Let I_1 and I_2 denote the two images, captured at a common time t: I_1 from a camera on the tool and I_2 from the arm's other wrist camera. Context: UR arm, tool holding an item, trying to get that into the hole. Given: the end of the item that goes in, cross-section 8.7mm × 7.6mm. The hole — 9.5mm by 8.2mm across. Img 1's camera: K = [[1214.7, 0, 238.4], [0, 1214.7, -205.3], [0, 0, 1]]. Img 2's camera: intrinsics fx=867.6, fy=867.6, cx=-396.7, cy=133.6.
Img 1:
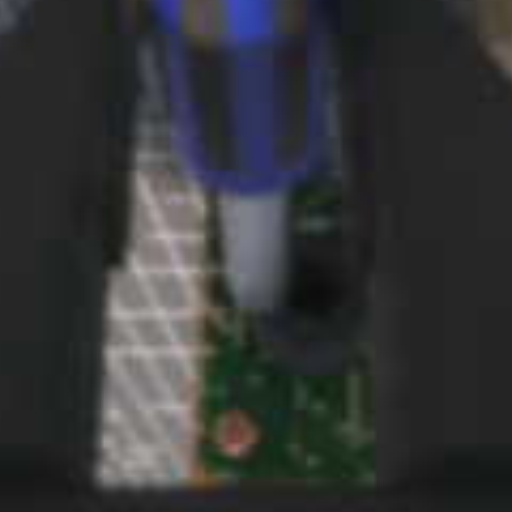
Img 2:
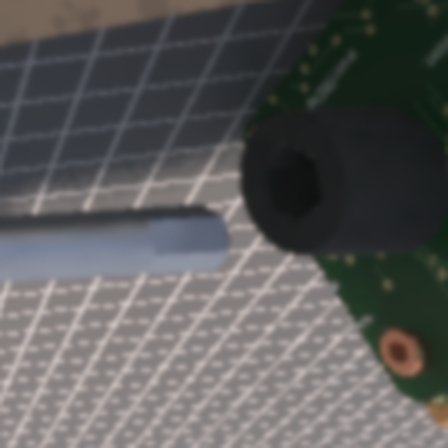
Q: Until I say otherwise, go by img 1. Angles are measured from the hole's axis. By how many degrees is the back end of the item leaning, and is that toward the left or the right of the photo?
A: 2°, toward the left.

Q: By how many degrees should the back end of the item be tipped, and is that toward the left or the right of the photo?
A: 2°, toward the right.

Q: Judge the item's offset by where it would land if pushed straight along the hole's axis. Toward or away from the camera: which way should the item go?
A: Away from the camera

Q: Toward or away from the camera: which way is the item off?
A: Toward the camera

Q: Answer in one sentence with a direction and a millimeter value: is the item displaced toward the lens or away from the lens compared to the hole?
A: It is displaced 3 mm toward the lens.

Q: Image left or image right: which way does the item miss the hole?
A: Image left
